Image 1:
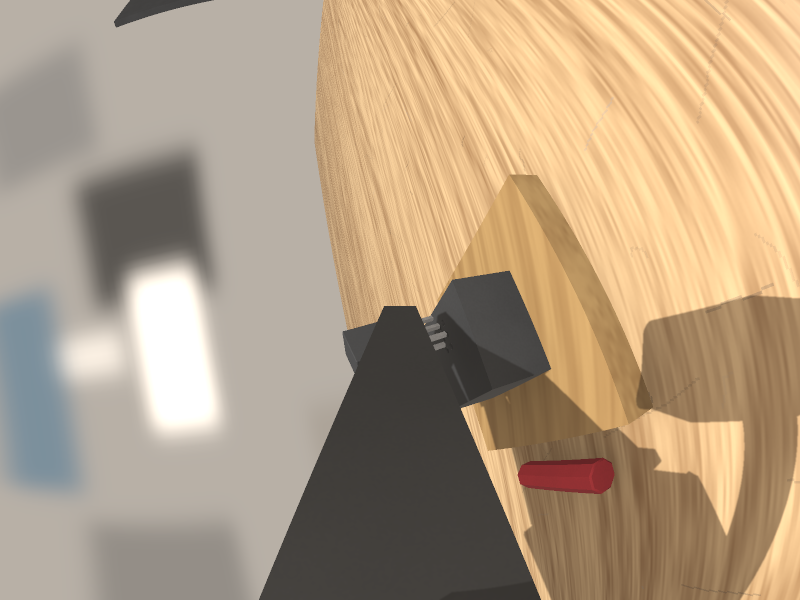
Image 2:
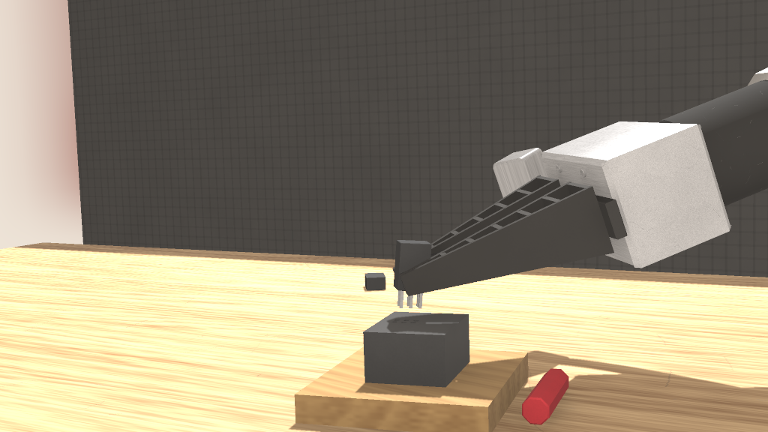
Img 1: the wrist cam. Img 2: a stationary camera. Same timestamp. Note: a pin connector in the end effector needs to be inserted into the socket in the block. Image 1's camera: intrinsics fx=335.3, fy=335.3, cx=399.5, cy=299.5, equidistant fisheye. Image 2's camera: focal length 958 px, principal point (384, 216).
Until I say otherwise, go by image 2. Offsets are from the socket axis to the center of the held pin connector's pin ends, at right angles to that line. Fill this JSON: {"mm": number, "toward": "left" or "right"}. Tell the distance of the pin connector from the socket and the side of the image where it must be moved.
{"mm": 2.4, "toward": "left"}

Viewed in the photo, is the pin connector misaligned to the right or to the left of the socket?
Right

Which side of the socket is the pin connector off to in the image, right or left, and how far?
Right, 2.4 mm

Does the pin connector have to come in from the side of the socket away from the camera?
Yes

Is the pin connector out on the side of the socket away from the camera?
Yes

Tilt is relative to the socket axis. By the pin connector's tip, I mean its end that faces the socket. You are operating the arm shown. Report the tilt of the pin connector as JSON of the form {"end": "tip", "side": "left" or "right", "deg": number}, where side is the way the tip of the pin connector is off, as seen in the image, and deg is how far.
{"end": "tip", "side": "left", "deg": 6}

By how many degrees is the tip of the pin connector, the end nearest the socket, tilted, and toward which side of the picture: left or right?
6° to the left
